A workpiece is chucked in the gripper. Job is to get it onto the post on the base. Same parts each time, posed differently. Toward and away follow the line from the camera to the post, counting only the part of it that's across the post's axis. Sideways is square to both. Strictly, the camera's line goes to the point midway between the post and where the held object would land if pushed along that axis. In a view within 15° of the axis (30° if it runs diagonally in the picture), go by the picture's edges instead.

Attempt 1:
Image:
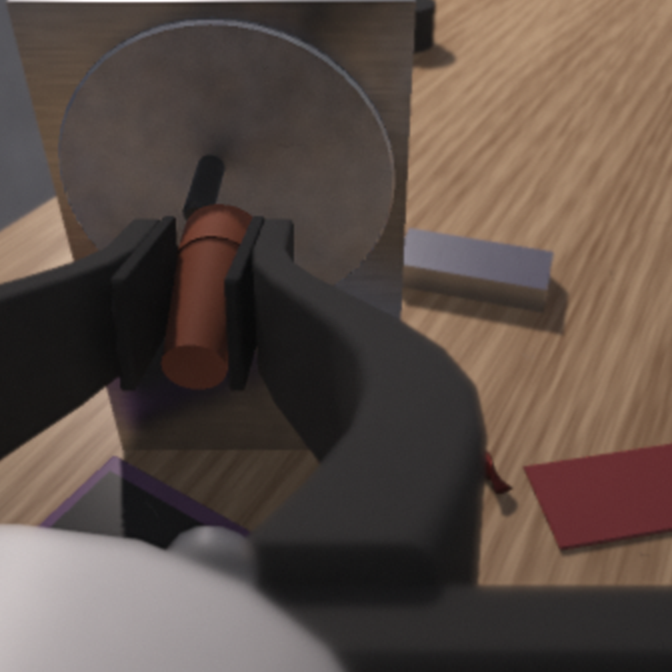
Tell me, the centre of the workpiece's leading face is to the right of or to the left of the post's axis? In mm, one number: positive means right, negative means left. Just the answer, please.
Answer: 6
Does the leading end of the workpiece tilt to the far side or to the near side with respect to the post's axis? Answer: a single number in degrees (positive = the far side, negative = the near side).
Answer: -4
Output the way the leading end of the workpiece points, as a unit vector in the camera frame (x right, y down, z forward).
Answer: [0.02, -0.64, 0.77]

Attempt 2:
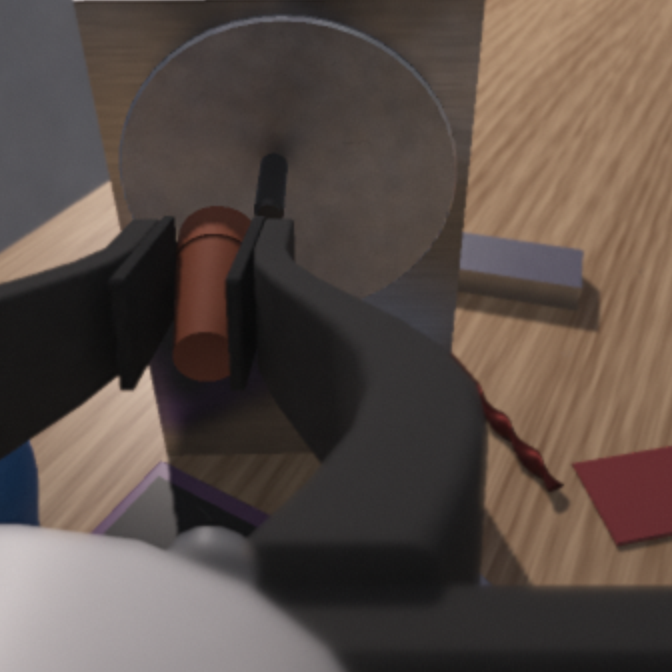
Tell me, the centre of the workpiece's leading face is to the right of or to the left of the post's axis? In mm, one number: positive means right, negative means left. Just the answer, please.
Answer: -9
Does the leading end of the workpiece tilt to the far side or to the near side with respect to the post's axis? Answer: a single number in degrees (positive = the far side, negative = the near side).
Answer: 2
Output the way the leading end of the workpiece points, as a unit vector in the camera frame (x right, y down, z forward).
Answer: [-0.08, -0.57, 0.82]

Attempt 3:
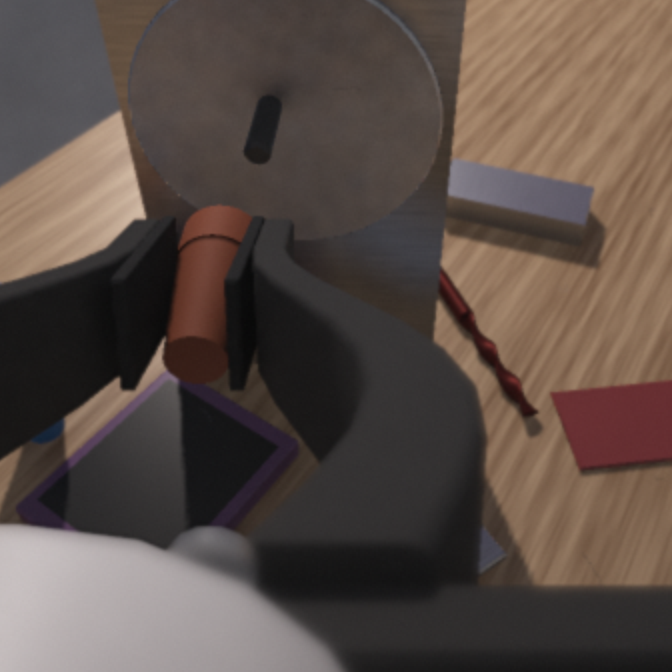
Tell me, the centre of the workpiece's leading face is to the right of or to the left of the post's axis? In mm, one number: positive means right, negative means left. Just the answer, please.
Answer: -2
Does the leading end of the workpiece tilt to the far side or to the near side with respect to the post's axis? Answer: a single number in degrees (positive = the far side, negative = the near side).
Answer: 7
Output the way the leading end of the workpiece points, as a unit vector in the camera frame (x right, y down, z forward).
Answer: [0.00, -0.59, 0.81]

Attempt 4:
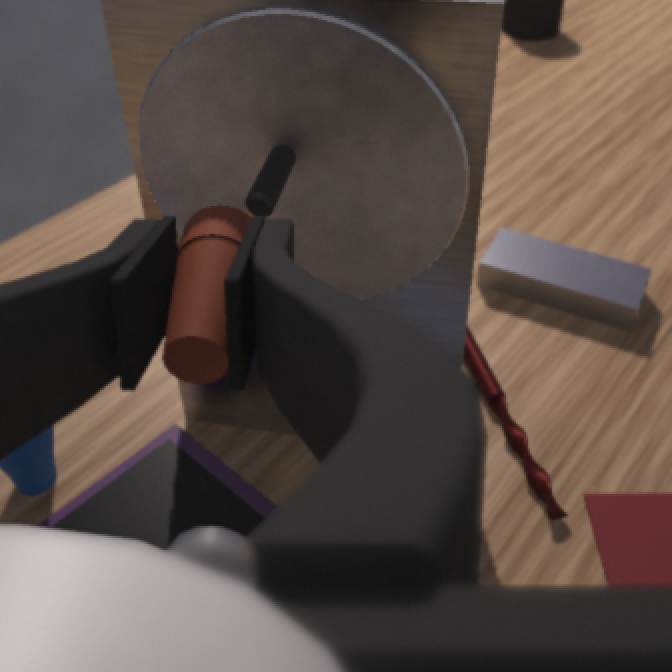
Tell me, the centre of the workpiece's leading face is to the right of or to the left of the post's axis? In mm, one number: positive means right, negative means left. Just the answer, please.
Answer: -3
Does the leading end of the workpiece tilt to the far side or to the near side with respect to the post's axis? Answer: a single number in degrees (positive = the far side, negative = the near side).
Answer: 6
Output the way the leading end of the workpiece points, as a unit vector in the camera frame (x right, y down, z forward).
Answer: [0.00, -0.59, 0.81]

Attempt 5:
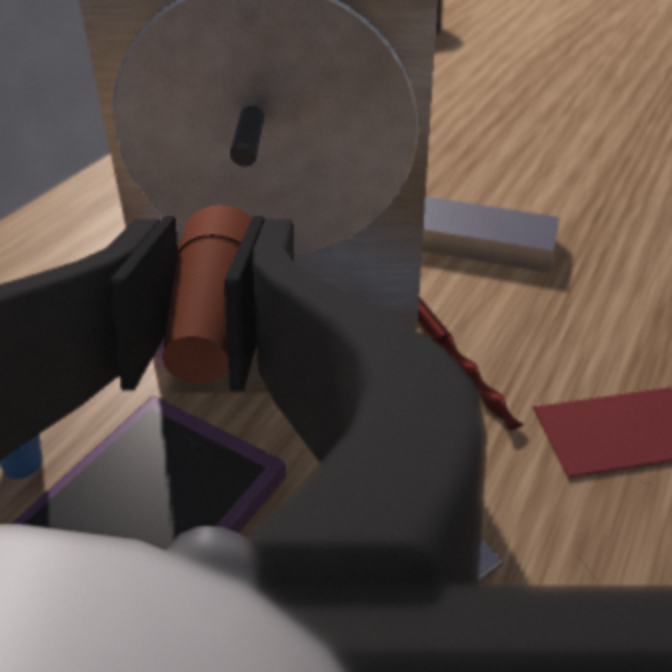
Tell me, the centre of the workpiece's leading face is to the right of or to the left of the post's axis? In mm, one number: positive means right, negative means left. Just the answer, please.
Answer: 0
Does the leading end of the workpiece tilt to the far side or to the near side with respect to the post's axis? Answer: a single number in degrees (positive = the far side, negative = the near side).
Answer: 0
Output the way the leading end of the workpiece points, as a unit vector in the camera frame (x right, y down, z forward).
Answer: [0.00, -0.59, 0.81]

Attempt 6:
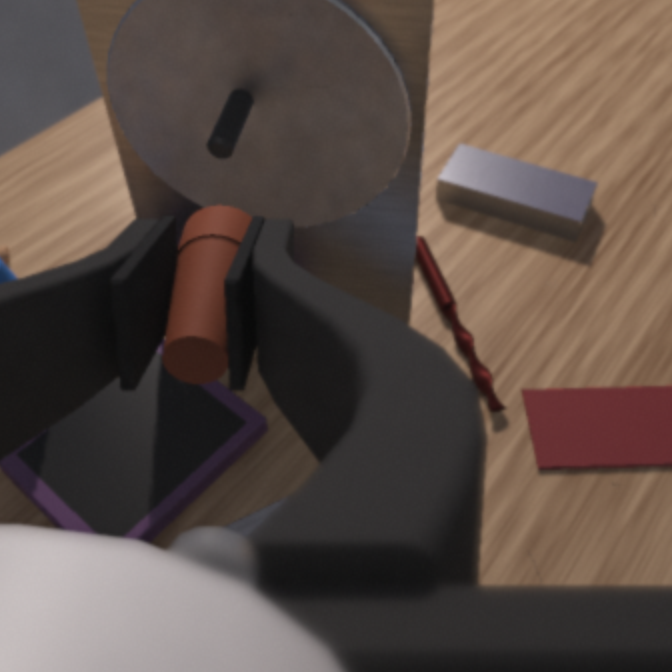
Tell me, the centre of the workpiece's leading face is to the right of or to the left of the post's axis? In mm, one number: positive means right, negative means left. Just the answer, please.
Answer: 8
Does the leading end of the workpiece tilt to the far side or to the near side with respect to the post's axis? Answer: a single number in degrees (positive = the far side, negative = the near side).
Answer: 13
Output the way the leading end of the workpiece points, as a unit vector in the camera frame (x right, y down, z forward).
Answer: [0.00, -0.59, 0.81]

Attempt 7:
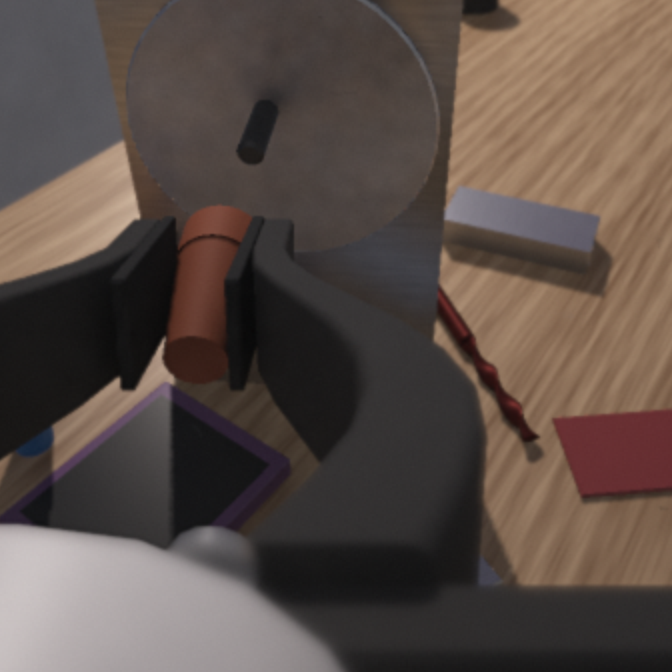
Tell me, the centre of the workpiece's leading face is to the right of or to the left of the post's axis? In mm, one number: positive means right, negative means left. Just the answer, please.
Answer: 1
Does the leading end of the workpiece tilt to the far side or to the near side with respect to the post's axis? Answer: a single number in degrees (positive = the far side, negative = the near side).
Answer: 4
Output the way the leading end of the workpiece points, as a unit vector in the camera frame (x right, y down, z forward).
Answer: [0.00, -0.59, 0.81]

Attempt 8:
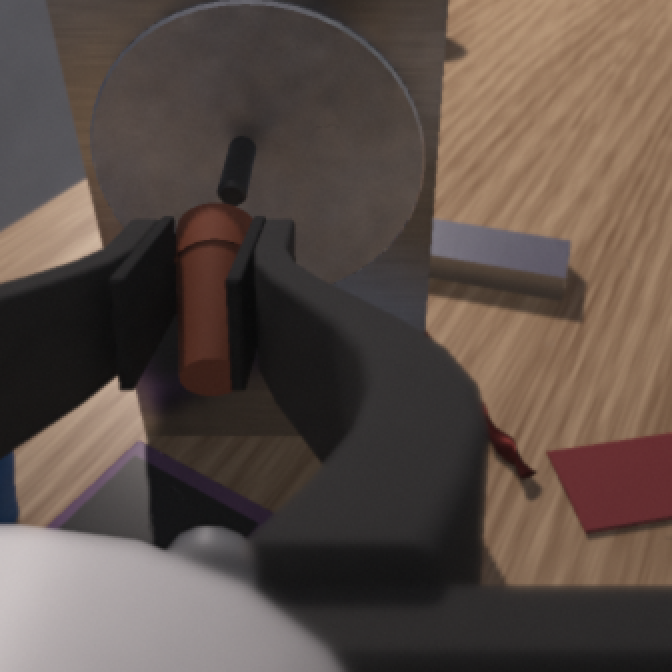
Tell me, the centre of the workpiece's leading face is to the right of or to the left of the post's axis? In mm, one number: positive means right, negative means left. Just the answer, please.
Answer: -1
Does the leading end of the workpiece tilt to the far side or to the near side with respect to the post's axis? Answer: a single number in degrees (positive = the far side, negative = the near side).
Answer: -8
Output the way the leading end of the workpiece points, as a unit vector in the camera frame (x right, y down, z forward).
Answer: [-0.09, -0.72, 0.68]
